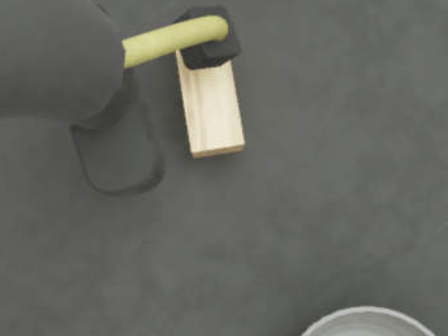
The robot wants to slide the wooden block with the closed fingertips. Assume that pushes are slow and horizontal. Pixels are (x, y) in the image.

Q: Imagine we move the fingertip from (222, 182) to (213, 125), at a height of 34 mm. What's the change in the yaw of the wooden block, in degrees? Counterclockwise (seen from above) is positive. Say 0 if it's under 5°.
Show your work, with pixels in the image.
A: In the image, it goes mostly up.
The center of mass is at (207, 89).
The push's line passes through the center of mass.
Pushing up, through the center of mass, slides it with almost no turn.
Answer: 0
